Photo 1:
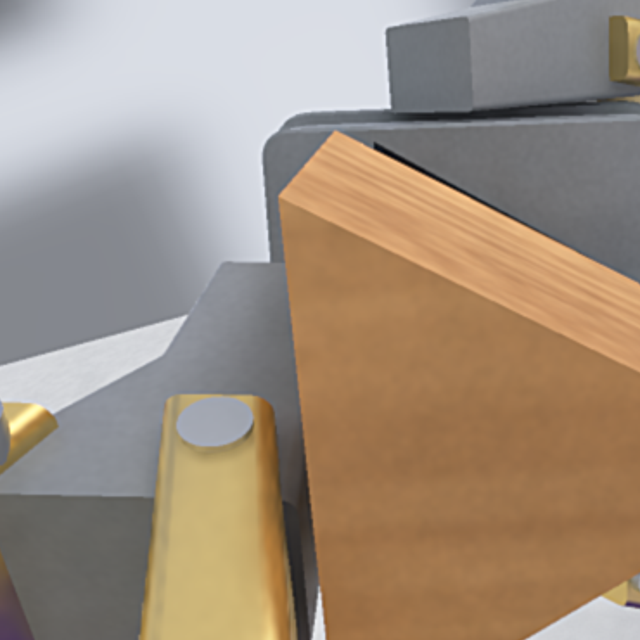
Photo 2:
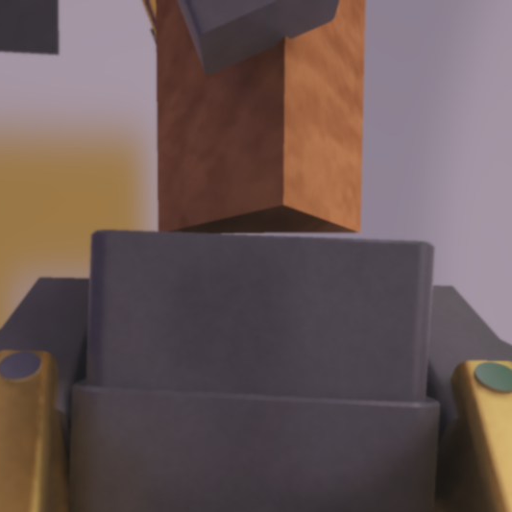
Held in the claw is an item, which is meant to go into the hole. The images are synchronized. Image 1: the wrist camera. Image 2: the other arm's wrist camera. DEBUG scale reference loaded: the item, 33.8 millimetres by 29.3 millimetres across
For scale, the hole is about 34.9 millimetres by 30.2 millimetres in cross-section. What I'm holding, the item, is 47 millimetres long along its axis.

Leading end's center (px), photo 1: (446, 296)
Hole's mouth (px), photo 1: (476, 305)
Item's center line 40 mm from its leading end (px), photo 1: (475, 442)
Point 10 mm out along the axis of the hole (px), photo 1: (479, 326)
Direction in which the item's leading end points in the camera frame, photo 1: [-0.04, -0.31, 0.95]
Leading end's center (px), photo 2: (265, 225)
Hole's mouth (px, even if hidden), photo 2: (250, 256)
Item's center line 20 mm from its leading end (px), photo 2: (266, 87)
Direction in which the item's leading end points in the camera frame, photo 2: [0.00, 1.00, 0.09]
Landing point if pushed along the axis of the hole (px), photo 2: (263, 259)
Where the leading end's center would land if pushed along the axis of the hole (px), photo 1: (446, 287)
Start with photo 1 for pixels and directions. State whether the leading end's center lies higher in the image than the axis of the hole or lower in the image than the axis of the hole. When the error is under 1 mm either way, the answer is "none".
Higher
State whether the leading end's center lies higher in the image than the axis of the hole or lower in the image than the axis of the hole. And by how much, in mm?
Higher, 2.0 mm
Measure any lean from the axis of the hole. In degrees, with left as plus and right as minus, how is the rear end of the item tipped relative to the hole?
-2°
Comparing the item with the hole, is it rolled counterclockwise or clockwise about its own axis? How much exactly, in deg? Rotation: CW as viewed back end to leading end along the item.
Counterclockwise, 1°
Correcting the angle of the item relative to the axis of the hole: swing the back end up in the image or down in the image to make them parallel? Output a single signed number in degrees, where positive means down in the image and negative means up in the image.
-2
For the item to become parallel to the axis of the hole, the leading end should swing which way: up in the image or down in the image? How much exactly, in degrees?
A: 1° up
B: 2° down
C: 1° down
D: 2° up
B
